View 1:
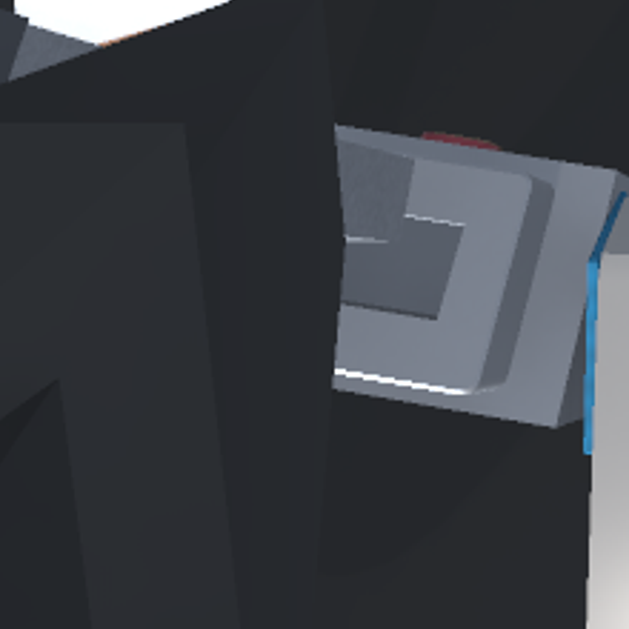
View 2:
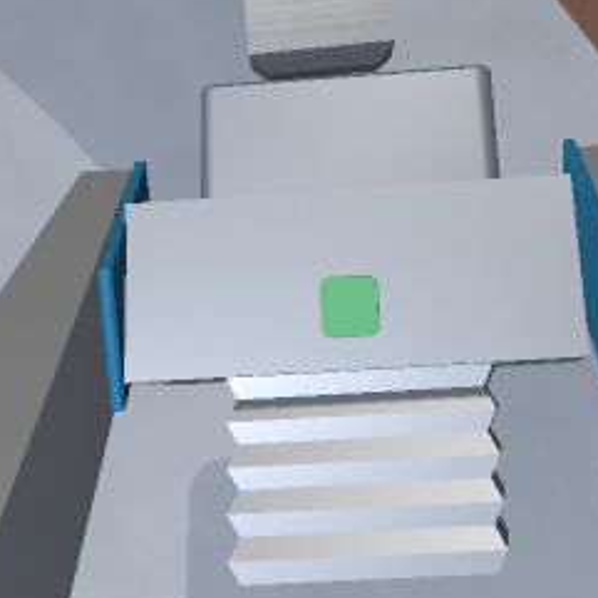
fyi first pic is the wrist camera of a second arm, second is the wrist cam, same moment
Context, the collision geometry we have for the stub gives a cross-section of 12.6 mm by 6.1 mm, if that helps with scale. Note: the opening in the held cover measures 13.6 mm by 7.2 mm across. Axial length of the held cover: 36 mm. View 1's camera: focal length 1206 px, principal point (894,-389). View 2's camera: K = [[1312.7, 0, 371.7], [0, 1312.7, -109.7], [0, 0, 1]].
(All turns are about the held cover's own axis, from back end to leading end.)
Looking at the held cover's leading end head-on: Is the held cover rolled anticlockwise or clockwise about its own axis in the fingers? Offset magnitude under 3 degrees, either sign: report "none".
Clockwise
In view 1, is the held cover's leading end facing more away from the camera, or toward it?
Toward
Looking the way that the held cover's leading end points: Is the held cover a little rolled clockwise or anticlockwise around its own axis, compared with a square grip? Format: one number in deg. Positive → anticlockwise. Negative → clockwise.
6
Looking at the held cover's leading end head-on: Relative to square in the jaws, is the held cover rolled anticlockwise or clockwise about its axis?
Clockwise
